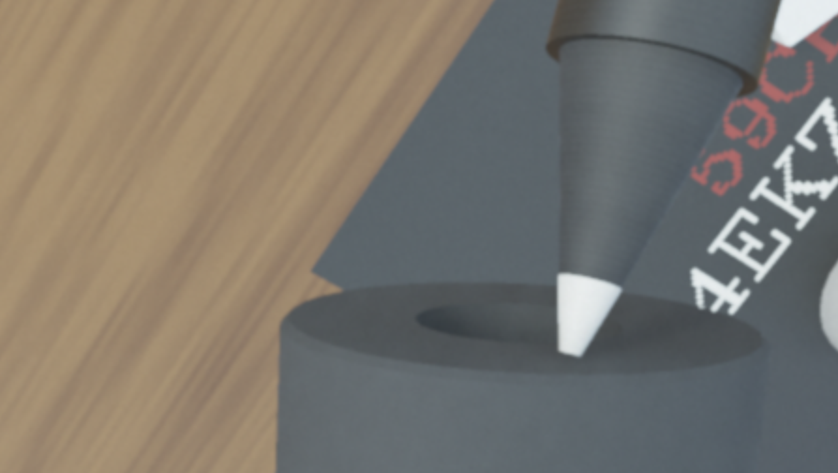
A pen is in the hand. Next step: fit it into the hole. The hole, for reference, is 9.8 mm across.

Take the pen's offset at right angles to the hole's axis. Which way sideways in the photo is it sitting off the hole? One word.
right

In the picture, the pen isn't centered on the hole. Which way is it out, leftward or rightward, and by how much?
Rightward, 2.4 mm

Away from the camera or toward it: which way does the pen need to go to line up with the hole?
away

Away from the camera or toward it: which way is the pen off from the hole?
toward

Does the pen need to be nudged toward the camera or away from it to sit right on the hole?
Away from it

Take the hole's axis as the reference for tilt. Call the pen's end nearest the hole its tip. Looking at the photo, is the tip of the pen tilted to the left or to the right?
To the left.

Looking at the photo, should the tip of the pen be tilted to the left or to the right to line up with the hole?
To the right.

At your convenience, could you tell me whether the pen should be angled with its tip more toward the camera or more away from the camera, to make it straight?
Away

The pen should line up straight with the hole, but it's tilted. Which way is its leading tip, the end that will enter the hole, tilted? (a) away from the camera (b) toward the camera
b

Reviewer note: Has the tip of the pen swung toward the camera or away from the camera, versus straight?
The tip has swung 16° toward the camera.
